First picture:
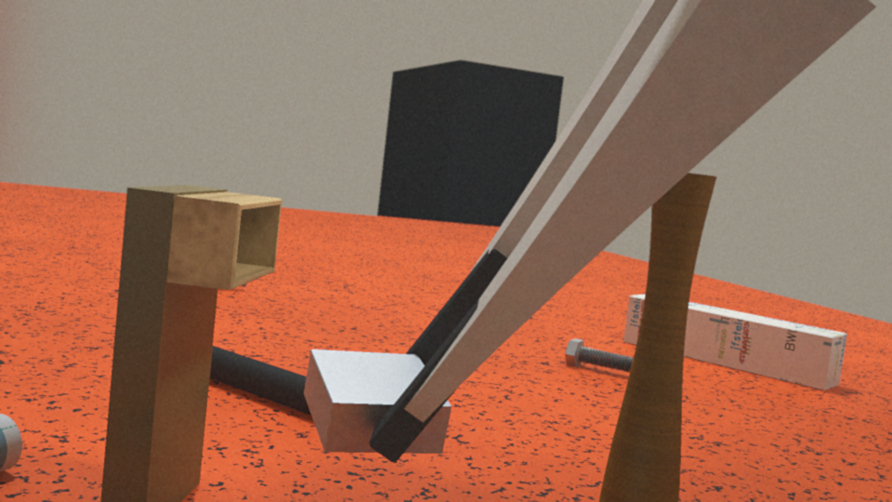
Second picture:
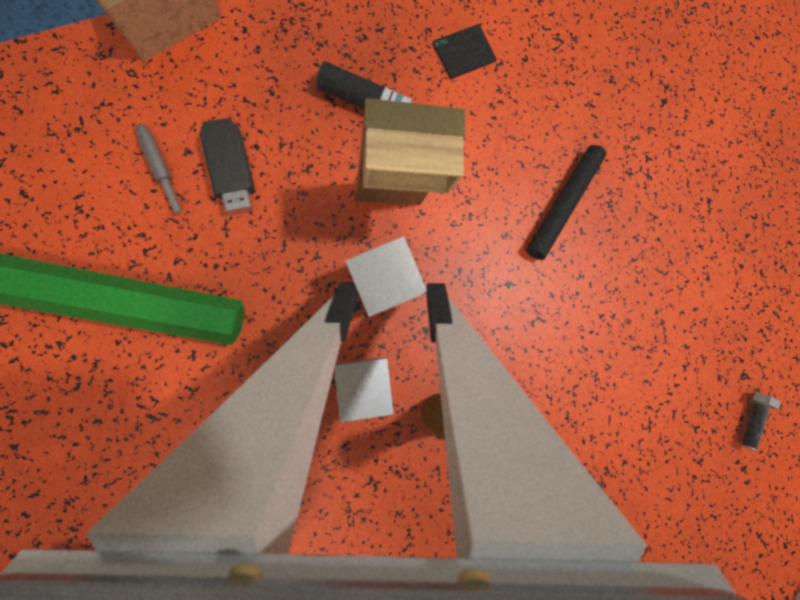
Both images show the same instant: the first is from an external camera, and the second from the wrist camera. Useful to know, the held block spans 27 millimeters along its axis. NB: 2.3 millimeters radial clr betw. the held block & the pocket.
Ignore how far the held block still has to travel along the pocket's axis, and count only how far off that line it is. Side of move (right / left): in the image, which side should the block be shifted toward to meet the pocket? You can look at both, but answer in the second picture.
Right
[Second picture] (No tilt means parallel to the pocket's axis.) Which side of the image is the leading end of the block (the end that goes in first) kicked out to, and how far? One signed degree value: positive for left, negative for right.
23.5°
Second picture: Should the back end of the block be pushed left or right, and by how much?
Left, 23.5°
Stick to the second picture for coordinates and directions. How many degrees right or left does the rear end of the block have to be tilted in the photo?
23.5° left.
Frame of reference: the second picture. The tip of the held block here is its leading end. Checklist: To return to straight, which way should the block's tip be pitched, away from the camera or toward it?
The tip should be pitched 4.0° away from the camera.
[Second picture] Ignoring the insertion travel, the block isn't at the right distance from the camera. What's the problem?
It's too far from the camera.
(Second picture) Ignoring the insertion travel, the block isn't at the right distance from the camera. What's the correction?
Bring it closer to the camera.
